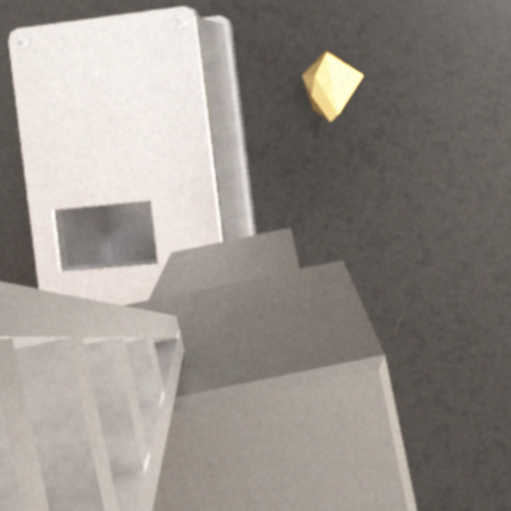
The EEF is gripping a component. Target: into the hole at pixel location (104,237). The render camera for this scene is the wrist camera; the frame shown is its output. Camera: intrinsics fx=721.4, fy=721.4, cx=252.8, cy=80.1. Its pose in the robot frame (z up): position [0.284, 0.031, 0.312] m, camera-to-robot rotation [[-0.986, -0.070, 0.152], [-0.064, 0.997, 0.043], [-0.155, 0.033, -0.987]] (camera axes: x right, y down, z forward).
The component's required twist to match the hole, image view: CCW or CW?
CW

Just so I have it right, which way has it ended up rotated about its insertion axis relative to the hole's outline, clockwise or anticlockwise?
Anticlockwise

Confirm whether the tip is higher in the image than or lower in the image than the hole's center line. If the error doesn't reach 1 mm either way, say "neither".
neither

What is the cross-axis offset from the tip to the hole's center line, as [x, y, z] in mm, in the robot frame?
[54.6, 3.5, 0.0]

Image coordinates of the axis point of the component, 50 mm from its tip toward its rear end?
(232, 340)

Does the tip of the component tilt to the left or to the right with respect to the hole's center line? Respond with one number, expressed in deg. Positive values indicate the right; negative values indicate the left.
-9

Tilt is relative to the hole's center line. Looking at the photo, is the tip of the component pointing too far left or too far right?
It's pointing too far left.

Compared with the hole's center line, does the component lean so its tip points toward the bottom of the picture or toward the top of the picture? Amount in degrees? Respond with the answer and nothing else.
down, 1 degree

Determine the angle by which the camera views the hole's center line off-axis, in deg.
25 degrees

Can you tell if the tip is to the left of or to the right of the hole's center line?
right

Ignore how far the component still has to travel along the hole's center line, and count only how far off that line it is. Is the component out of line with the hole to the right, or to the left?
right

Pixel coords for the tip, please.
(238, 276)

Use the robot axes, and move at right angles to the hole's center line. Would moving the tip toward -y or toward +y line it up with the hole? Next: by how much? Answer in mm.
+y, 3.5 mm

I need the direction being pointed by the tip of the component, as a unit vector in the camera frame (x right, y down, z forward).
[0.01, -0.02, 1.00]

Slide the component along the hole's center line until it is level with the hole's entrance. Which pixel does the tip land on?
(257, 243)

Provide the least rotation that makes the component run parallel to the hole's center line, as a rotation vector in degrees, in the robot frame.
[-2, 8, 0]

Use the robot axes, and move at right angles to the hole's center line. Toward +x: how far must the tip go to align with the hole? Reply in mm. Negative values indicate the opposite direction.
54.6
